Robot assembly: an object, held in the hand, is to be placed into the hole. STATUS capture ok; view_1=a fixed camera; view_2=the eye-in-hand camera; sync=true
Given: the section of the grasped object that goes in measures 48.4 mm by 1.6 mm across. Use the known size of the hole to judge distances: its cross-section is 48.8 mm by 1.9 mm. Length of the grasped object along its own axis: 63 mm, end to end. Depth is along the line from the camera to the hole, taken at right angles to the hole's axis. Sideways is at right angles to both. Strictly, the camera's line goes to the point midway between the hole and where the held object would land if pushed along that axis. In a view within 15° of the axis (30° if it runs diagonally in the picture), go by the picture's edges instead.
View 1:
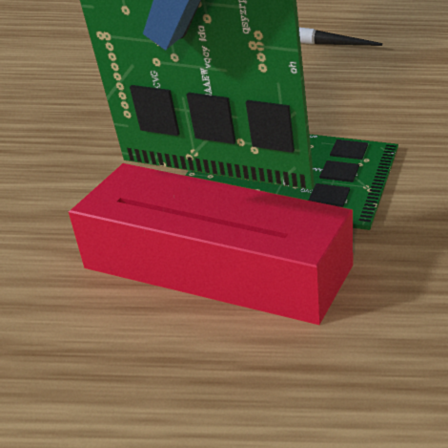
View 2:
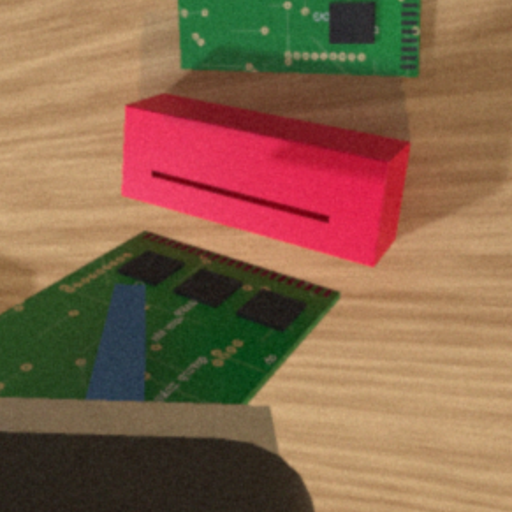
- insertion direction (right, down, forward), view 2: [0.51, -0.21, 0.84]
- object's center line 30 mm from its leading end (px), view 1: (193, 52)
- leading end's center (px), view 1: (216, 173)
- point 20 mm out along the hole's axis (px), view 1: (189, 150)
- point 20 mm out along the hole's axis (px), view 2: (194, 220)
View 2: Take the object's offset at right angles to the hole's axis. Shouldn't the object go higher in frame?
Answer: Yes
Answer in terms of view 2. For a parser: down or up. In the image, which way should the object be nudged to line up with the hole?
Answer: up
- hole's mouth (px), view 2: (234, 195)
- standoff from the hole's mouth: 19.8 mm
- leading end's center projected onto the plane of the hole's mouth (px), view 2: (271, 232)
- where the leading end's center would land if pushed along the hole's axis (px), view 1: (225, 241)
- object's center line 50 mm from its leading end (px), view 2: (89, 375)
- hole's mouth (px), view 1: (200, 217)
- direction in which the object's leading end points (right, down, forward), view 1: [0.03, 0.78, 0.63]
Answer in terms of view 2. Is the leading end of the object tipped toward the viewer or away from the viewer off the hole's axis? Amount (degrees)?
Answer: toward, 2.5 degrees
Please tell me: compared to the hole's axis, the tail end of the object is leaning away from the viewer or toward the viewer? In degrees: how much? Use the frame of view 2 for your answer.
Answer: away, 2.5 degrees
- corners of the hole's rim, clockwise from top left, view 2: (152, 169), (328, 215), (327, 223), (151, 176)
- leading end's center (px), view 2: (235, 261)
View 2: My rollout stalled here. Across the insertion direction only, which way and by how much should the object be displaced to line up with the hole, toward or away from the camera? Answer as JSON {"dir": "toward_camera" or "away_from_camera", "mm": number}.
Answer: {"dir": "away_from_camera", "mm": 2.5}
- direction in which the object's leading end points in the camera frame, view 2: [0.54, -0.22, 0.81]
